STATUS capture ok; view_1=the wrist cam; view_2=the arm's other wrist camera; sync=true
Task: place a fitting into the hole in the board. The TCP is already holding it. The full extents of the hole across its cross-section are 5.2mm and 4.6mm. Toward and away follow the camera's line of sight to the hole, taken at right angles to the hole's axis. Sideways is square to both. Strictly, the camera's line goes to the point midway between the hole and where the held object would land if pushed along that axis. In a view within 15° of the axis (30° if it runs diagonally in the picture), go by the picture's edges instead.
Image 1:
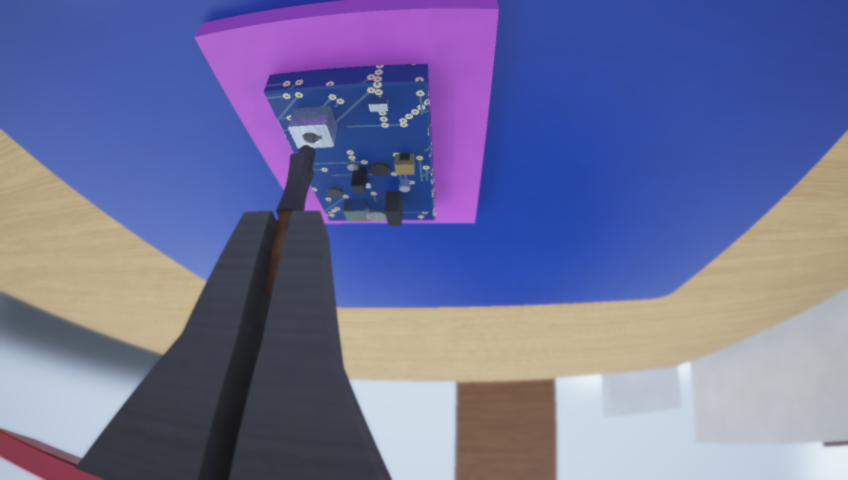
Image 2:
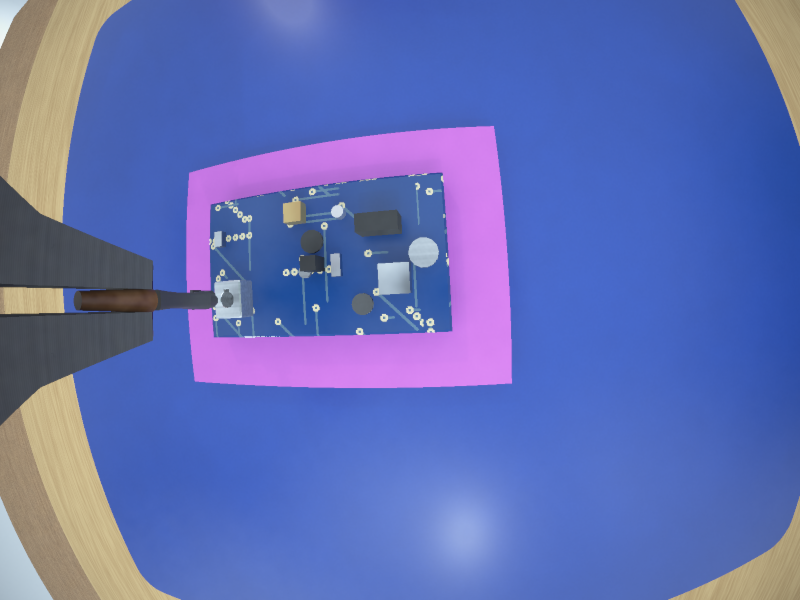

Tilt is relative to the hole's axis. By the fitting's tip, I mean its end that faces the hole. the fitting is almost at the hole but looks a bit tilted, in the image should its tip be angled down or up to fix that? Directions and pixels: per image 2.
its tip should be angled up.
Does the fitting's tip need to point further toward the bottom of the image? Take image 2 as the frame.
No
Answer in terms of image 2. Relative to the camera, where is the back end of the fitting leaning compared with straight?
Away from the camera
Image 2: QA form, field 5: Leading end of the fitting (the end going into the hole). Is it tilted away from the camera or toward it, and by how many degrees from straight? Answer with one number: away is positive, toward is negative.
-7.8°
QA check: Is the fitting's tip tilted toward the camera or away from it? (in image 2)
The tip is tilted 7.8° toward the camera.
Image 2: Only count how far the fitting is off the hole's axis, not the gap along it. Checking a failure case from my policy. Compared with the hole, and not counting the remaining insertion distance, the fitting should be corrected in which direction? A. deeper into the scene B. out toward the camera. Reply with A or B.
B
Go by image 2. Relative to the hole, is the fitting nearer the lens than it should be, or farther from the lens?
Farther
